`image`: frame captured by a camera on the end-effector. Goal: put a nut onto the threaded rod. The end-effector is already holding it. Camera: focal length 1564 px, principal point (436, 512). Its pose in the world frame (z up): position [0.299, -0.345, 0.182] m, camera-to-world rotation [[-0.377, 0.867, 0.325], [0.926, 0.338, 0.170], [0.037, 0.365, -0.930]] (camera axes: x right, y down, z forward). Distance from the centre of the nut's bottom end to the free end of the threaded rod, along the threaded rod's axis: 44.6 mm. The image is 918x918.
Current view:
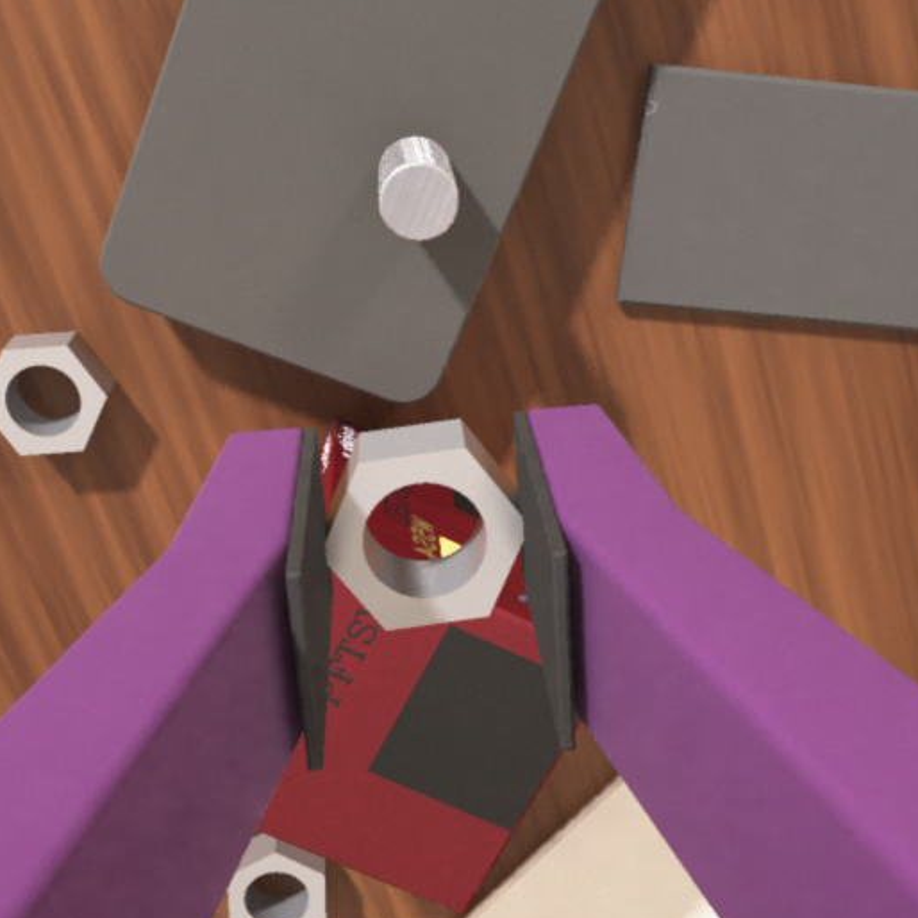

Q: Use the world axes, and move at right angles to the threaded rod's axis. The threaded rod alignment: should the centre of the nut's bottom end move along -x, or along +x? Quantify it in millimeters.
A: 13.6 mm -x
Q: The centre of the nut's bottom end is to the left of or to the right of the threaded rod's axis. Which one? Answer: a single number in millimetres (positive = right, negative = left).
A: -1.0
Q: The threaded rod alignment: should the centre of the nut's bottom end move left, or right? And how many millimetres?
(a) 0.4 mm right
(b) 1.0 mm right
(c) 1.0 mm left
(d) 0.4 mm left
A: b
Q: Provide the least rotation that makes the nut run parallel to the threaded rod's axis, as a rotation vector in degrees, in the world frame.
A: [0, 0, 0]
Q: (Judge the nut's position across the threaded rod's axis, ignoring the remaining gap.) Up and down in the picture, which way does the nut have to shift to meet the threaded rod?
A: Up
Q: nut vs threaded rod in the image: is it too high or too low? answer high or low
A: low
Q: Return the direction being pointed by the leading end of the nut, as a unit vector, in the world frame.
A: [0.00, 0.00, -1.00]
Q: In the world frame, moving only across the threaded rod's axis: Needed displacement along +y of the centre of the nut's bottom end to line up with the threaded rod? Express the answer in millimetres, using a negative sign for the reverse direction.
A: -4.4
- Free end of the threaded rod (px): (419, 202)
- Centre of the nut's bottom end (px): (422, 506)
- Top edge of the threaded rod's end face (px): (418, 162)
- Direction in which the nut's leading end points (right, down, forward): [-0.04, -0.36, 0.93]
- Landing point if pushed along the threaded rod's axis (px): (409, 345)
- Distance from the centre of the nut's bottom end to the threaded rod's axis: 14.3 mm
